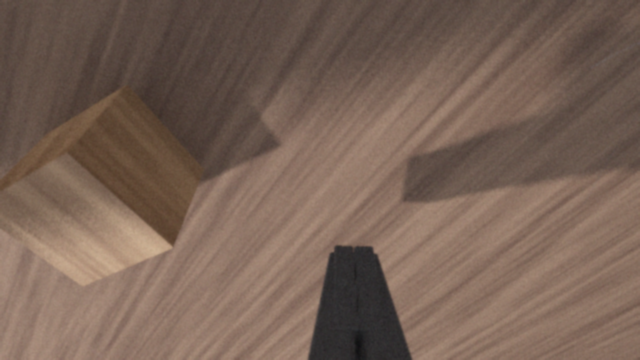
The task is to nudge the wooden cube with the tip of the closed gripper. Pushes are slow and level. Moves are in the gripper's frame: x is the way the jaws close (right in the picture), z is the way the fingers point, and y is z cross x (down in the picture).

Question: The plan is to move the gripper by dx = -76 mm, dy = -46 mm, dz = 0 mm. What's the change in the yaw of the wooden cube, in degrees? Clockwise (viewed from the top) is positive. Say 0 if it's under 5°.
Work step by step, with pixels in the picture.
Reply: The push goes from (351, 267) to (16, 116).
In the picture, it goes mostly left.
The center of mass is at (104, 186). Projected to the push's height, it's at (83, 217).
The push's line passes above the center of mass.
Pushing left, above the center of mass, turns it counterclockwise.
Answer: -24

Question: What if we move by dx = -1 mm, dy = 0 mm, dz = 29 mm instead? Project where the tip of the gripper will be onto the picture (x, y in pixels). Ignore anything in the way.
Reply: (343, 200)

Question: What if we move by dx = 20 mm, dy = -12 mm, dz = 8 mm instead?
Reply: (423, 220)

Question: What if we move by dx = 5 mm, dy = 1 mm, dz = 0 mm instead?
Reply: (368, 270)

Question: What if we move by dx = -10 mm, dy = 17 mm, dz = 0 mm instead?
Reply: (315, 301)
